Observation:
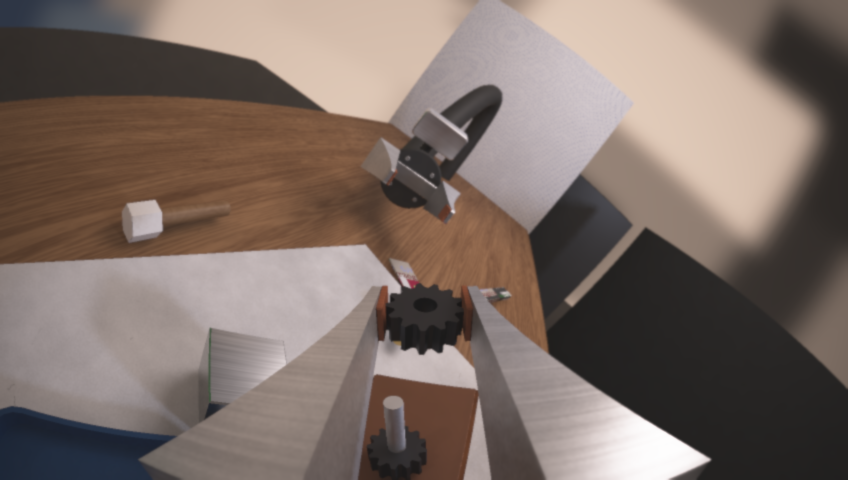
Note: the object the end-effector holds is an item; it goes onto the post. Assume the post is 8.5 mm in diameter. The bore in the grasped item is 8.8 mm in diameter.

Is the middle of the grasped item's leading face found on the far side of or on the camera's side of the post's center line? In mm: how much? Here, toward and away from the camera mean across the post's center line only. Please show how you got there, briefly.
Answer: Leading end at [423, 328], post at [393, 402]
Gap along the axis ≈ 34.8 mm
Pushed straight on, it lands at [423, 395]
Its miss has a component of 6.1 px away from the camera
Scale that way ≈ 1.56 px/mm
Offset = 6.1 / 1.56 = 3.9 mm
Answer: Far side, 3.9 mm
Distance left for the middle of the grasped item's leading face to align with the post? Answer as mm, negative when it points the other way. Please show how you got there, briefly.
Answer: Leading end at [423, 328], post at [393, 402]
Gap along the axis ≈ 34.8 mm
Pushed straight on, it lands at [423, 395]
Its miss has a component of 31.0 px right
Scale that way ≈ 2.36 px/mm
Offset = 31.0 / 2.36 = 13.1 mm
Answer: 13.1
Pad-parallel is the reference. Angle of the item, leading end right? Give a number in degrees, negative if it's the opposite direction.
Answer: -3
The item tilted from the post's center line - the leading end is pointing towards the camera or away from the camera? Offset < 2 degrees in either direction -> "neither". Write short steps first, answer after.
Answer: If it were straight, the item would be seen about 59° from end-on
It's seen about 49° from end-on
Its tail end leans 59 - 49 = 10° towards the camera, so its leading end points away from the camera
Answer: Away
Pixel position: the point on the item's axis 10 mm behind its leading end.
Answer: [425, 307]
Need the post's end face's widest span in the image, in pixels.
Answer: 20 px
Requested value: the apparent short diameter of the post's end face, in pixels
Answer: 13 px
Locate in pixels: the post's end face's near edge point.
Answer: [393, 409]
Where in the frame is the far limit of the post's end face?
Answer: [393, 395]
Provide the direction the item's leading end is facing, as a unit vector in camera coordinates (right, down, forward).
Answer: [-0.05, 0.90, 0.43]
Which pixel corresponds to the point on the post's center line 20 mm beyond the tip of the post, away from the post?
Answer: [390, 366]
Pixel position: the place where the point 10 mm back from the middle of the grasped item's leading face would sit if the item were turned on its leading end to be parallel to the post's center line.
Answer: [423, 305]
